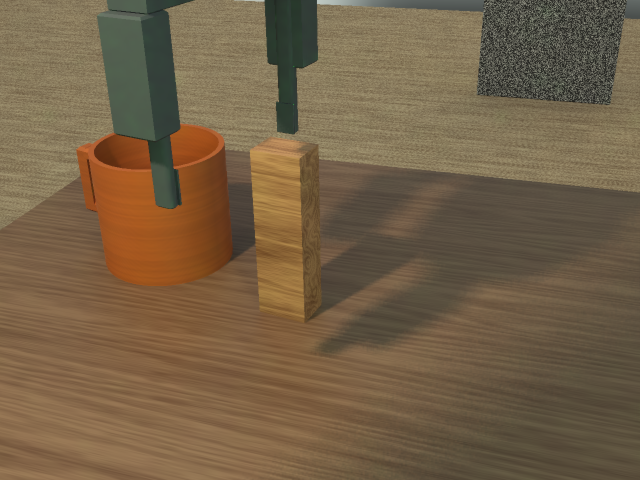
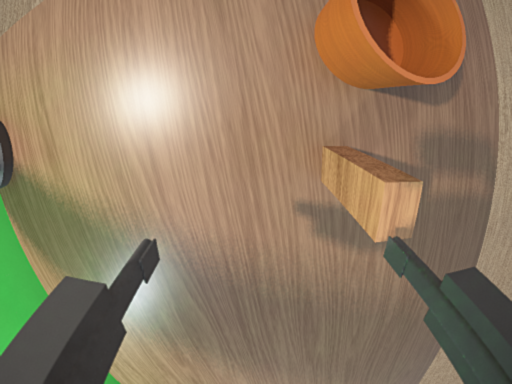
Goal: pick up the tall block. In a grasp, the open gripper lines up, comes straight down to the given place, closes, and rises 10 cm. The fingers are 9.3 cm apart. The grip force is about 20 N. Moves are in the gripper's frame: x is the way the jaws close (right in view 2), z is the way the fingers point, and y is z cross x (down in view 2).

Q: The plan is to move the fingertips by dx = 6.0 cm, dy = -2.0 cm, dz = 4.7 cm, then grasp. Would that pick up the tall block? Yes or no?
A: Yes

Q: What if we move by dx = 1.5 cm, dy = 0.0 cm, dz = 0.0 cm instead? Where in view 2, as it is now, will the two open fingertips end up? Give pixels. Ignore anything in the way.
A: (195, 251) and (413, 243)

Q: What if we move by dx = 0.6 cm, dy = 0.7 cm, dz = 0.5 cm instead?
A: (177, 256) and (387, 252)

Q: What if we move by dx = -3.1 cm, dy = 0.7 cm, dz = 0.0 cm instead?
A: (98, 257) and (313, 265)

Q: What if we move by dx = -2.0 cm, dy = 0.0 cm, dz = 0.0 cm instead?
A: (115, 245) and (342, 249)
